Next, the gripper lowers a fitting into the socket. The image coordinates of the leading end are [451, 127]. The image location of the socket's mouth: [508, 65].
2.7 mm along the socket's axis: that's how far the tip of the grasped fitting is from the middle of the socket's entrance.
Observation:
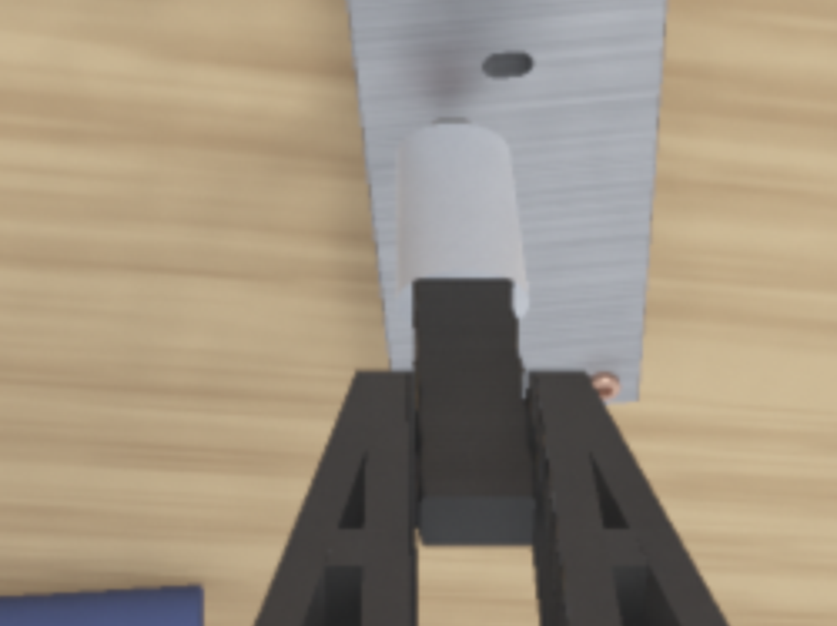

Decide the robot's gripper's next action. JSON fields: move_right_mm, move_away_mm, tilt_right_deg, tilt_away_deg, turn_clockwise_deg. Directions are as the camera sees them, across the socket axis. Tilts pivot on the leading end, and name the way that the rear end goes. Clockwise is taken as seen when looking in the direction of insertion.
{"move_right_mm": 7.4, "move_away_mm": -5.6, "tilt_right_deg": 2, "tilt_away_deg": 9, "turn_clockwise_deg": -4}
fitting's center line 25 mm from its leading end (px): [460, 273]
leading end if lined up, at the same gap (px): [511, 80]
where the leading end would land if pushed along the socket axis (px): [449, 111]
